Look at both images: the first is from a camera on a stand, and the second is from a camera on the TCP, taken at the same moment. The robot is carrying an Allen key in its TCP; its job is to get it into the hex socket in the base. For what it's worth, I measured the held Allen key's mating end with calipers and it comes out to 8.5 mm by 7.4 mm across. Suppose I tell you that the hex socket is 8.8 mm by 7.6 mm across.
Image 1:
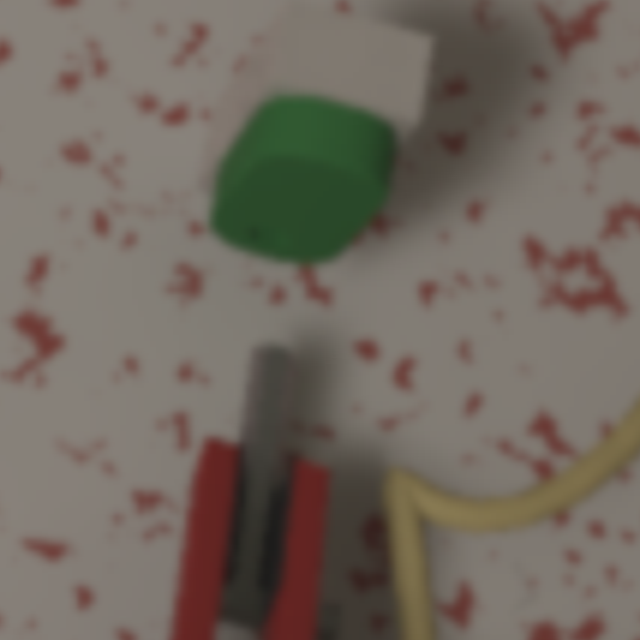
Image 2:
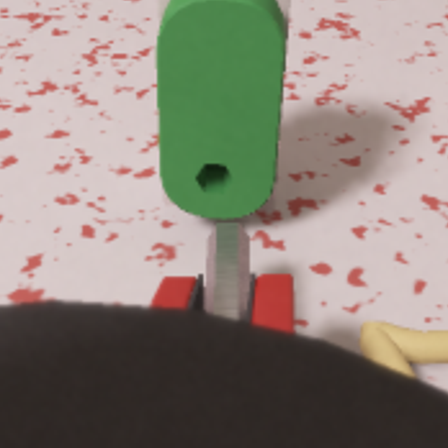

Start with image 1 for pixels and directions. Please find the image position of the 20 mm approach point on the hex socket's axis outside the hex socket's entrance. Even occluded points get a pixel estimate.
(253, 333)
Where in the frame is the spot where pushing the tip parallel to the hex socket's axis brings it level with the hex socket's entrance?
(293, 243)
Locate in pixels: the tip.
(274, 351)
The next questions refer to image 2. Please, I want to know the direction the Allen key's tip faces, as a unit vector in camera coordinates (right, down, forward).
[0.02, -0.66, 0.75]
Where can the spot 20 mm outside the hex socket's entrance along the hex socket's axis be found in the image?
(208, 230)
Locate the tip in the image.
(228, 236)
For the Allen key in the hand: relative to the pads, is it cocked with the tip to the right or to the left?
Left
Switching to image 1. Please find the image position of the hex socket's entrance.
(271, 238)
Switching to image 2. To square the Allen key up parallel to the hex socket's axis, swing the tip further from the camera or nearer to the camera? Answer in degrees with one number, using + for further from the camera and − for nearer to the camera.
-0.4
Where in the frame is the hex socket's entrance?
(214, 179)
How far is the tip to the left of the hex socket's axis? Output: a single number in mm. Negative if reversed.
-4.2
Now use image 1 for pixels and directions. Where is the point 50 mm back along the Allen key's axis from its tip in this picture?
(239, 606)
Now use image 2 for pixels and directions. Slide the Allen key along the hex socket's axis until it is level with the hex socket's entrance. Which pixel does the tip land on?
(233, 177)
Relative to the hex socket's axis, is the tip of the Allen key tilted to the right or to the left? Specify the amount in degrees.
Left, 2.1°
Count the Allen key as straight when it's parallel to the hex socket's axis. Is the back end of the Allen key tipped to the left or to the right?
right
